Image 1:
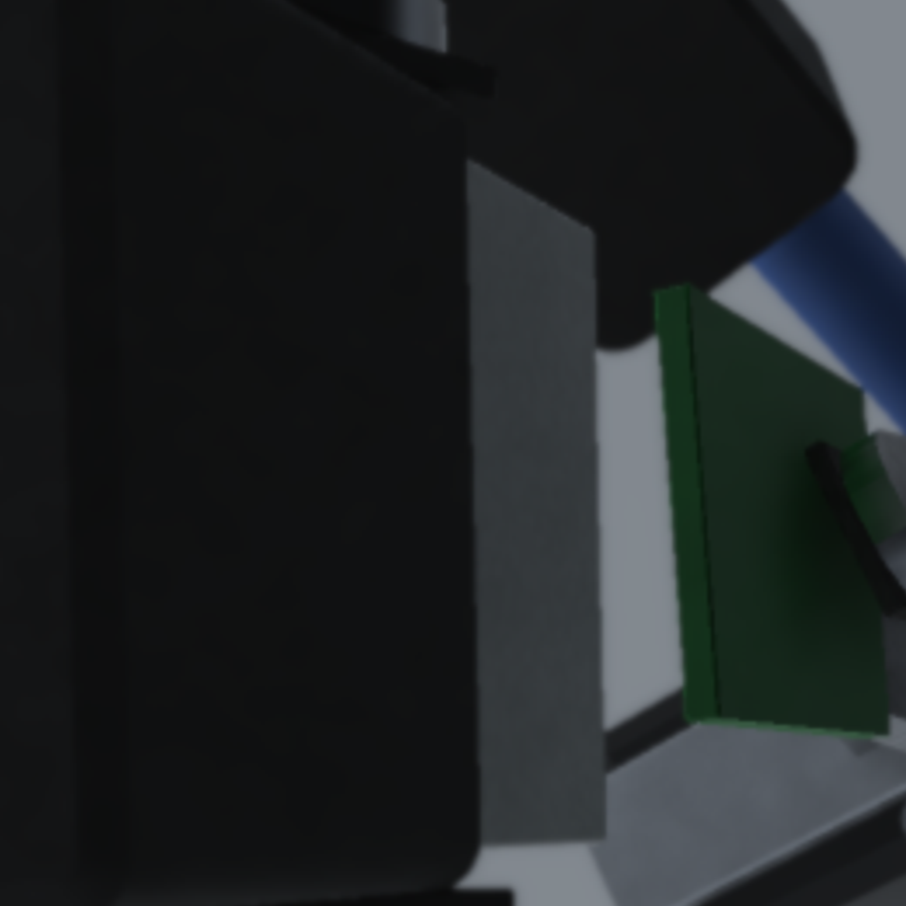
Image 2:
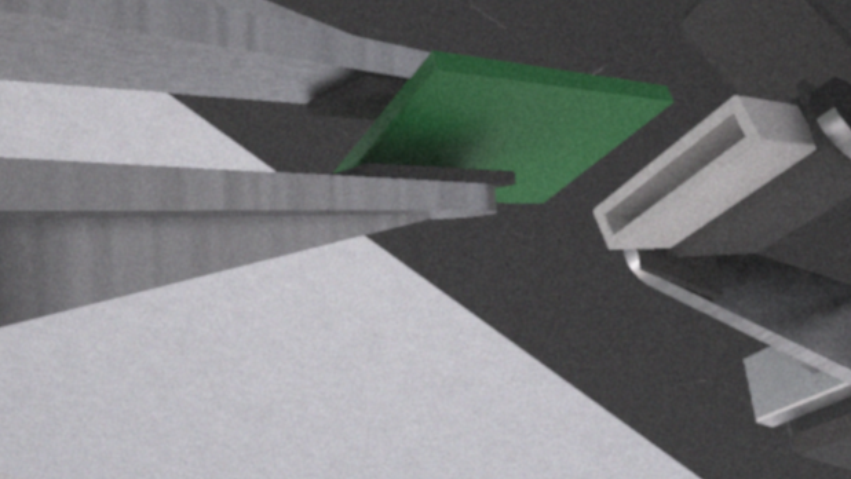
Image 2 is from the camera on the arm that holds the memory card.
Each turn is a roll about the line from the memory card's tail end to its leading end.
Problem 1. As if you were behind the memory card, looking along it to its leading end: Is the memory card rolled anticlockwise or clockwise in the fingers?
Anticlockwise
